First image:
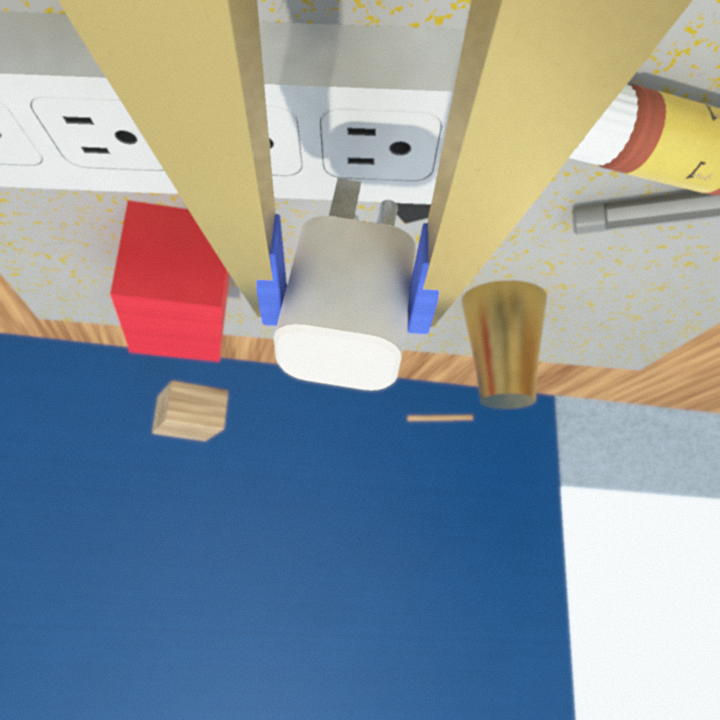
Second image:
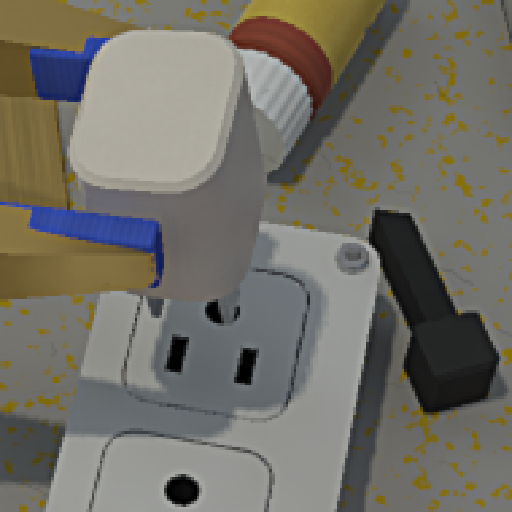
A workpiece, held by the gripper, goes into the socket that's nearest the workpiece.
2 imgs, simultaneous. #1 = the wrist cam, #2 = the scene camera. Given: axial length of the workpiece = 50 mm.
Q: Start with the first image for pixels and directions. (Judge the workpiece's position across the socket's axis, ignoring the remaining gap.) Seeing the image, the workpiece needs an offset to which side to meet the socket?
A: The right

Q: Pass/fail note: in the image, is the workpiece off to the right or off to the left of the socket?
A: Off to the left

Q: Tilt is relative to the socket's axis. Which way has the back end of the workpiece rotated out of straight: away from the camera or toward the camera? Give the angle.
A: Toward the camera, 10.2°

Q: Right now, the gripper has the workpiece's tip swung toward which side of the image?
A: Right

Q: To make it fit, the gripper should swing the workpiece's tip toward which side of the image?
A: Left

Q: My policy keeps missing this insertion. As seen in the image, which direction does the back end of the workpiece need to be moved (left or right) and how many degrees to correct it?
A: Right, 6.3 degrees

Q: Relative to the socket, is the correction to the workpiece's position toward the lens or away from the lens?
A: Away from the lens

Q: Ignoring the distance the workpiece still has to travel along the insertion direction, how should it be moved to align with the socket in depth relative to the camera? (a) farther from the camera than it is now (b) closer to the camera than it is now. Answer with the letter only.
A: a
